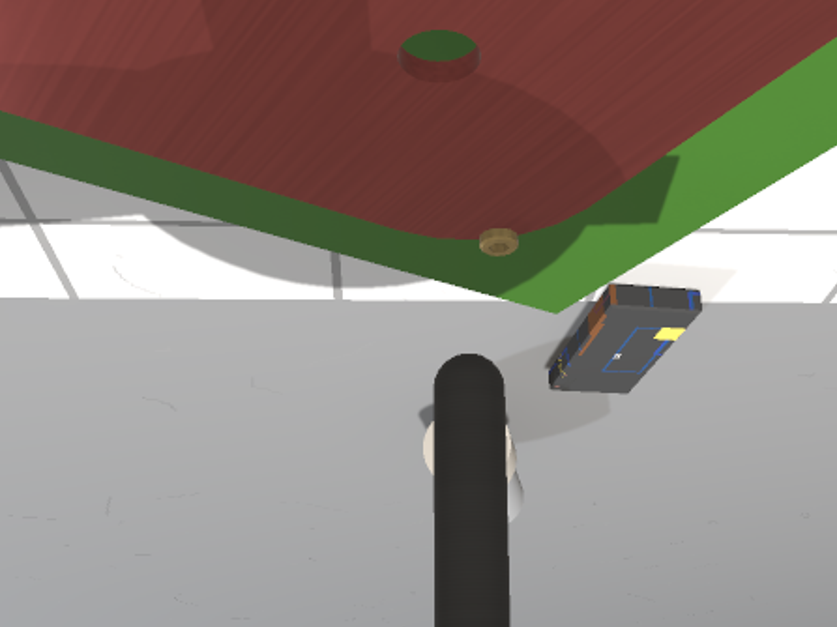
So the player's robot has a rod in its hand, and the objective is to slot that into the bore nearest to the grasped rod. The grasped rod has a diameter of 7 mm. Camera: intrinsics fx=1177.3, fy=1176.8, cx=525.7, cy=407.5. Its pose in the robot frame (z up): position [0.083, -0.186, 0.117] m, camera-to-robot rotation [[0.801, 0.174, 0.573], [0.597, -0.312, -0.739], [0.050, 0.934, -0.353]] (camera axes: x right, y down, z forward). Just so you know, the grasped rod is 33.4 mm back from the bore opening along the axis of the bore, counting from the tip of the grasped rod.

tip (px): [468, 355]
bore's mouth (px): [439, 57]
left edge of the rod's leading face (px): [452, 355]
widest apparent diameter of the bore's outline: 84 px
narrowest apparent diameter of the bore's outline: 53 px
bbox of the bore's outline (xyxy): [397, 29, 481, 82]
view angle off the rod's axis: 72°
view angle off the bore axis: 53°
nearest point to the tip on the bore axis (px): [447, 344]
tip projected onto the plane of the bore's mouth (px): [458, 73]

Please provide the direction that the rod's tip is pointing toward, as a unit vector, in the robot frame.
[-0.03, 0.08, -1.00]

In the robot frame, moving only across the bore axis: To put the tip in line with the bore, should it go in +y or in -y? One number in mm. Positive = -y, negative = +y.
-1.3

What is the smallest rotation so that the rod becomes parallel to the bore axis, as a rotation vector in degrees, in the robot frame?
[-5, -2, 0]

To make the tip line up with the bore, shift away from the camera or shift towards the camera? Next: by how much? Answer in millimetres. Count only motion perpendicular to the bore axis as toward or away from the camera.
2.9 mm towards

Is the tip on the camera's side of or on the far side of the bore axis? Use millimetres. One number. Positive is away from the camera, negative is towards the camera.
2.9

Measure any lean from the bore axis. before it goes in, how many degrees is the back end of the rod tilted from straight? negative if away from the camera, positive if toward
-5°

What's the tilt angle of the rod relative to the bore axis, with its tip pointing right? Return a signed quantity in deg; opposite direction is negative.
1
